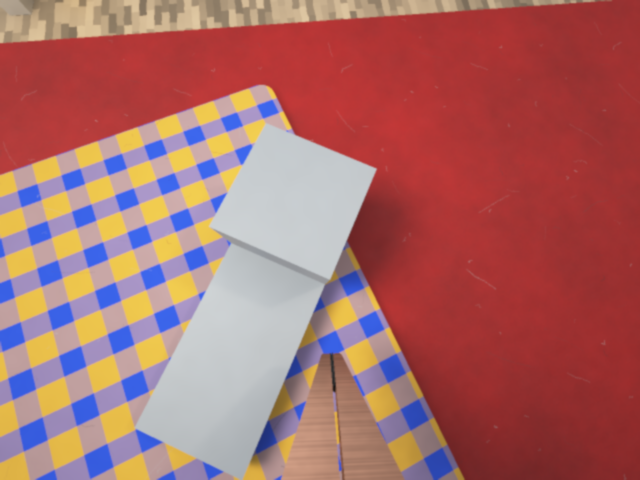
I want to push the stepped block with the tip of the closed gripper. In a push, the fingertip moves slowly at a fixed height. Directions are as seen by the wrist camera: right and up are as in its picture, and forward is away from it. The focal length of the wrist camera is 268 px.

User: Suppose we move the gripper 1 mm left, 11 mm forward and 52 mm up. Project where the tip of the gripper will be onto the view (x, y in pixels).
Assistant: [327, 239]

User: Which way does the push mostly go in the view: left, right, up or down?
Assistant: up

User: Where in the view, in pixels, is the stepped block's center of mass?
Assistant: [279, 256]

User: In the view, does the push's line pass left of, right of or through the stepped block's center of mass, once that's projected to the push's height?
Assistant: Right of it

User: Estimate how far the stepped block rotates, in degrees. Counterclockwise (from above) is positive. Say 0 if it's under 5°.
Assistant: 13
